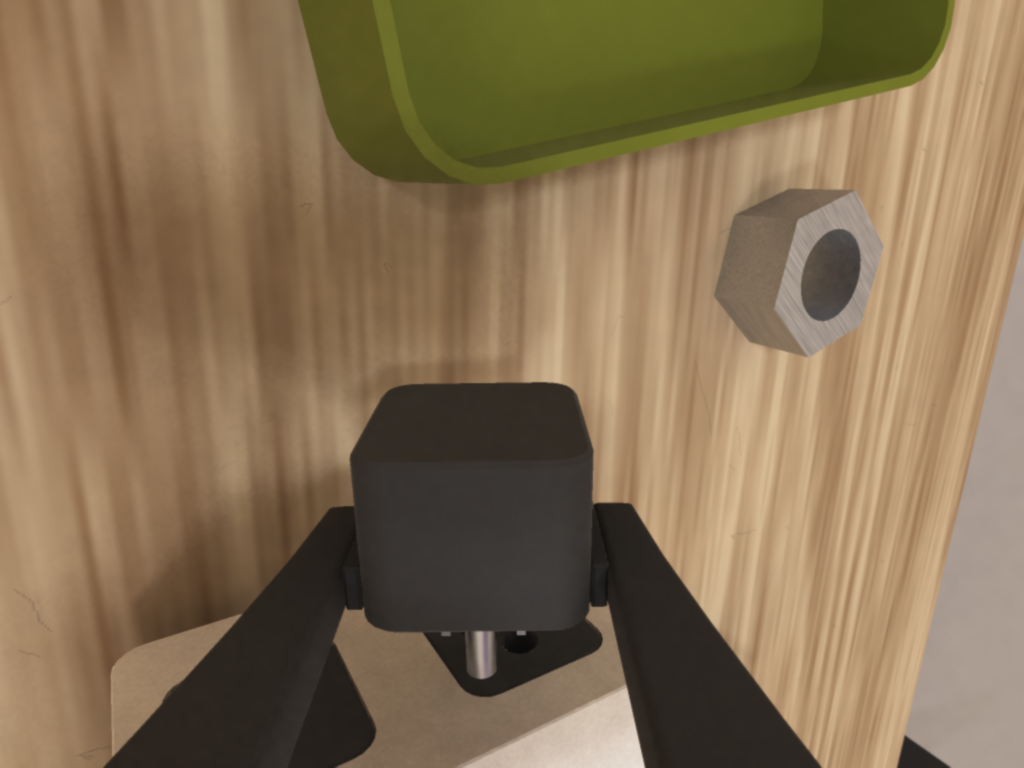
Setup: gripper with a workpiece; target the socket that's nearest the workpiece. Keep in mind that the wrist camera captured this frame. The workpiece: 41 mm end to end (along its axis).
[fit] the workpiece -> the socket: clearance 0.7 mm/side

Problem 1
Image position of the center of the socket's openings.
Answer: (503, 622)

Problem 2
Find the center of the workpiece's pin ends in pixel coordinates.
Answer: (483, 645)

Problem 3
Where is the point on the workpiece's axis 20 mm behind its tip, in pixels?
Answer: (479, 539)

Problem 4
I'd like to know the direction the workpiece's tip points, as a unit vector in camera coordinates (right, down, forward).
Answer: [0.01, 0.95, 0.31]

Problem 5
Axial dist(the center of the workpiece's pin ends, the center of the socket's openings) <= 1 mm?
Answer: no

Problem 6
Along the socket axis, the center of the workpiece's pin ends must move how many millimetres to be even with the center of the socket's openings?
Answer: 7.0 mm

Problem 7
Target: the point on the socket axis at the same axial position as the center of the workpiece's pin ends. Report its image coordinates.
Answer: (502, 591)

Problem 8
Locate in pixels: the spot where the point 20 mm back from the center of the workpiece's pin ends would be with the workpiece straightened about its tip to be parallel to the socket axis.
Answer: (479, 539)

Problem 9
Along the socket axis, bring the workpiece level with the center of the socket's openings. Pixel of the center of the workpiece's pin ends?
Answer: (484, 679)

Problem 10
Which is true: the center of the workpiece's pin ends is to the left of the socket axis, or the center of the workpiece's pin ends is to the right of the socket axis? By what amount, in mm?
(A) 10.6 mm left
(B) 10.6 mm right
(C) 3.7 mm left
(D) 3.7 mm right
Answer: C

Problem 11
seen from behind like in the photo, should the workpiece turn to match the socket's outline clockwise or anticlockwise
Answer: anticlockwise

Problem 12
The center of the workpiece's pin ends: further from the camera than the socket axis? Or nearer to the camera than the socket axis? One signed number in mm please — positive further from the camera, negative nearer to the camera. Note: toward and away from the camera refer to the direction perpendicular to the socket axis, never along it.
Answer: -14.6
